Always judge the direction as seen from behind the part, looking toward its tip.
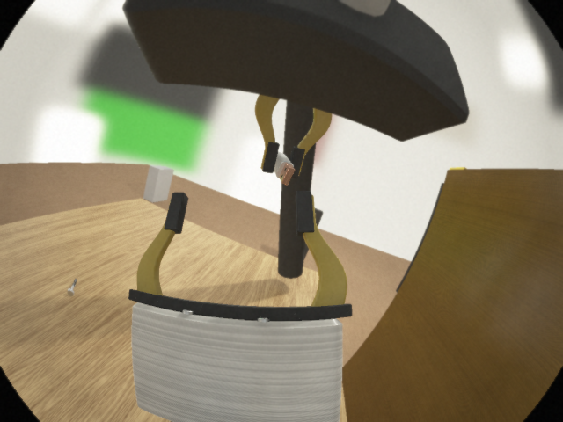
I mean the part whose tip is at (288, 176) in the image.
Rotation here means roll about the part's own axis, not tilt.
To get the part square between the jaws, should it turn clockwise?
yes
